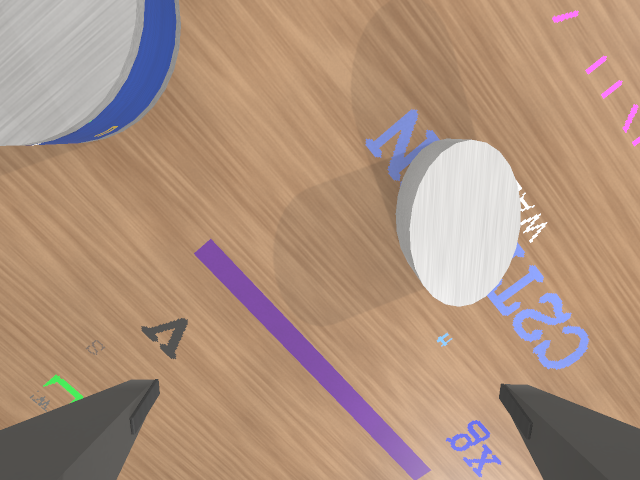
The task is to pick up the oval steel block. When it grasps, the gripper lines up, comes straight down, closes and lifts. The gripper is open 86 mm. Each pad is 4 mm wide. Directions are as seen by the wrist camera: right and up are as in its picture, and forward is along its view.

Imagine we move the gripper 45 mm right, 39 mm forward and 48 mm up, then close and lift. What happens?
It's held firmly, and lifts cleanly.
